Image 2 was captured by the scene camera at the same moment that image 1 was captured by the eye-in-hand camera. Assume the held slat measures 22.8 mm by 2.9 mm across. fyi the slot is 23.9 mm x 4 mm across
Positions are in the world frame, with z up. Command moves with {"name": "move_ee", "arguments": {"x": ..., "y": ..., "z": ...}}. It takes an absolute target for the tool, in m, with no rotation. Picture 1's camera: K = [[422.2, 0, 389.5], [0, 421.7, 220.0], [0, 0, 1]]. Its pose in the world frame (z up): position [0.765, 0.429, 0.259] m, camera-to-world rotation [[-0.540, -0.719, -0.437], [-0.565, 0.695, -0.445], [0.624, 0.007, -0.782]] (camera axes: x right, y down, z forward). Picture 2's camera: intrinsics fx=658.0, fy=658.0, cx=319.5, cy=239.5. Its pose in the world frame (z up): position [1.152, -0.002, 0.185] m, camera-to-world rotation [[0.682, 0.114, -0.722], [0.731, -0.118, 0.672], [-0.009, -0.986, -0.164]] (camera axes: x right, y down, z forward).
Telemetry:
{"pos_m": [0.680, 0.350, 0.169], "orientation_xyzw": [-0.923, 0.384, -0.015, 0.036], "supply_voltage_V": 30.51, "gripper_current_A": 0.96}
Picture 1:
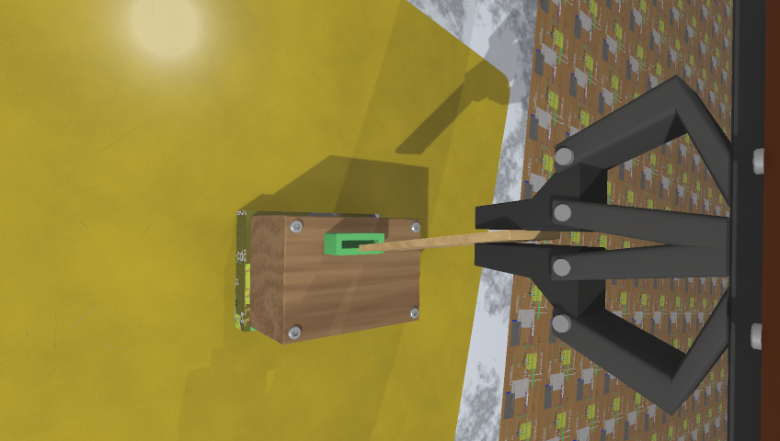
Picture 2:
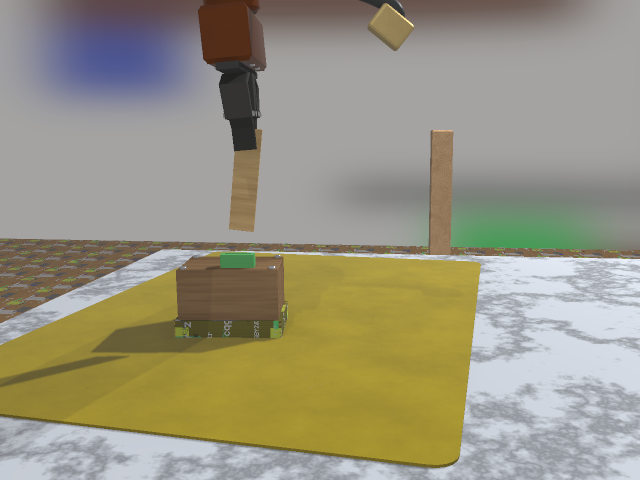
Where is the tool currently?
[0.680, 0.350, 0.169]
